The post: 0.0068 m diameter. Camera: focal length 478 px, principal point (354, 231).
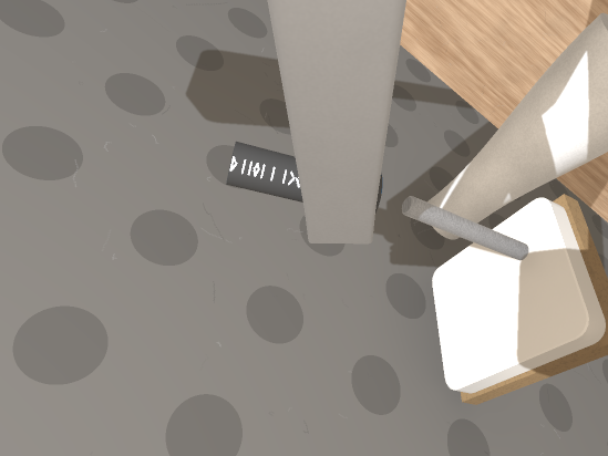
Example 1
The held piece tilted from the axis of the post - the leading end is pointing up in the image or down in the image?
up
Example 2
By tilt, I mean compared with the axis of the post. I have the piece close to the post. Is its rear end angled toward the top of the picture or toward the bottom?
Bottom
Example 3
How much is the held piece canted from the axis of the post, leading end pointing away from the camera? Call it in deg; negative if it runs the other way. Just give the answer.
-8.2
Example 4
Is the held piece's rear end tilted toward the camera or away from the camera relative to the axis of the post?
away
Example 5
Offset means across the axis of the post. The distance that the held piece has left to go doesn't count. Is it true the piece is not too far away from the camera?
No
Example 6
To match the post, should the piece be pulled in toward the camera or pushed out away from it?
Pulled in
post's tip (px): (406, 204)
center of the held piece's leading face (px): (371, 197)
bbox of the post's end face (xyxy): [401, 197, 411, 212]
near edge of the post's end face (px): (410, 206)
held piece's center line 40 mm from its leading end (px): (247, 167)
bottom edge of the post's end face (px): (403, 212)
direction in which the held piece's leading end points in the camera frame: [0.93, 0.21, 0.29]
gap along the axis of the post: 12.4 mm
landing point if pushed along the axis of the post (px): (402, 210)
